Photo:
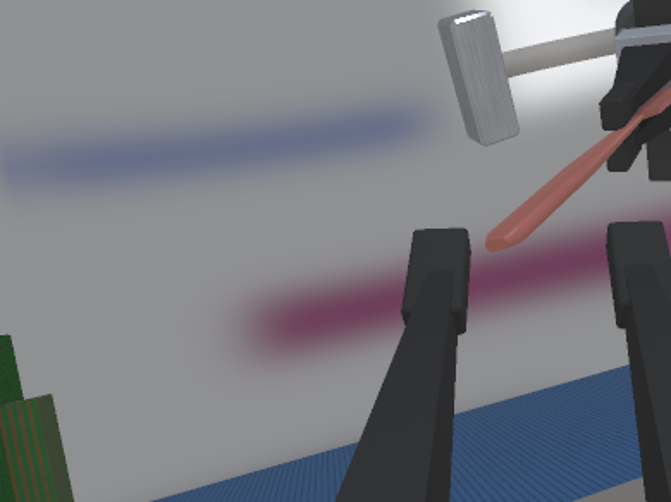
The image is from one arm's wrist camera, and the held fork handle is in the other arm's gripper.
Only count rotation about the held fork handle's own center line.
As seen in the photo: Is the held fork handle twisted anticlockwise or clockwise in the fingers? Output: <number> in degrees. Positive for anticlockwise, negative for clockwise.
+19

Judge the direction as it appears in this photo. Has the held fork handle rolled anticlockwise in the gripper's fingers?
yes

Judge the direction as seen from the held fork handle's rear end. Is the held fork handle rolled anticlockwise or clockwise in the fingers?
clockwise
